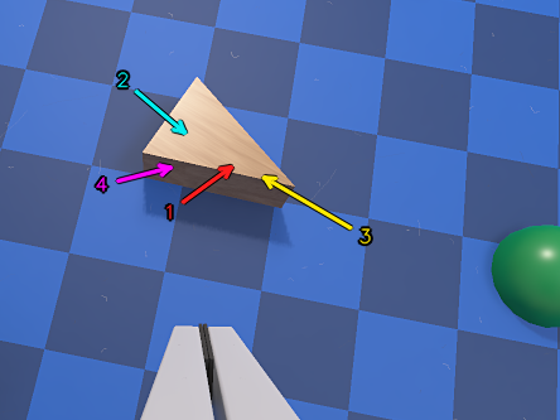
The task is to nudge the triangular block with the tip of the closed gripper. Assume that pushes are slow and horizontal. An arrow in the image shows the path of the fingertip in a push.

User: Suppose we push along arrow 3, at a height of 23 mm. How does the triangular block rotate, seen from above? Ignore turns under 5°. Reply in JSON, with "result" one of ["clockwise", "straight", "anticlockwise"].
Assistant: {"result": "straight"}
